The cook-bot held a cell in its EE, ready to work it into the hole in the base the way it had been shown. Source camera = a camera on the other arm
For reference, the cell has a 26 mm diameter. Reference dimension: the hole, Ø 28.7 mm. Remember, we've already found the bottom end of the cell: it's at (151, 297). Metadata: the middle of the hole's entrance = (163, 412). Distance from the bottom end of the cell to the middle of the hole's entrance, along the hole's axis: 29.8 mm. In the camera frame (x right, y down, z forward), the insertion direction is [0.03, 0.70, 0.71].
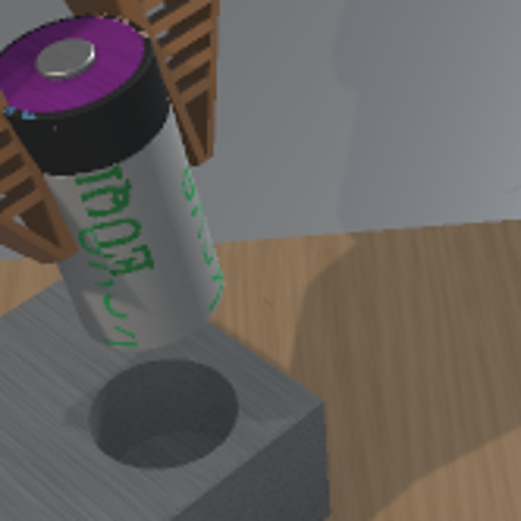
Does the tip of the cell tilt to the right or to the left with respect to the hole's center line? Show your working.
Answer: Tip at (151, 297)
50 mm back along its center line: (67, 62)
If it were straight, that would be at (110, 52)
The difference has a component of 44.1 px to the left
At about 6.74 px/mm, that's 44.1 / 6.74 = 6.5 mm
Its back end leans asin(6.5 / 50) = 7° that way, so its tip points to the right
Answer: Right

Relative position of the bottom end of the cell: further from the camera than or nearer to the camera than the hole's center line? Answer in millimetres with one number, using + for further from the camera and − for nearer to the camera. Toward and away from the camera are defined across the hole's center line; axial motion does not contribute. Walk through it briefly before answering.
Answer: Tip at (151, 297), hole at (163, 412)
Gap along the axis ≈ 29.8 mm
Pushed straight in, it lands at (171, 412)
Its miss has a component of 1.9 px nearer to the camera
Scale that way ≈ 3.8 px/mm
Offset = 1.9 / 3.8 = 0.5 mm
Answer: -0.5

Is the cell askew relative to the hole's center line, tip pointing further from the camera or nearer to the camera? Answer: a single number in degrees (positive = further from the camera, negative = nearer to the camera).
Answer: 1
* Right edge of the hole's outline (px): (237, 399)
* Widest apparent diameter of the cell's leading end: 148 px
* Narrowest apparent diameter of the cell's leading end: 98 px
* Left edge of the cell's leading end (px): (80, 316)
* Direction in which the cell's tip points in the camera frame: [0.15, 0.67, 0.73]
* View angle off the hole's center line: 44 degrees
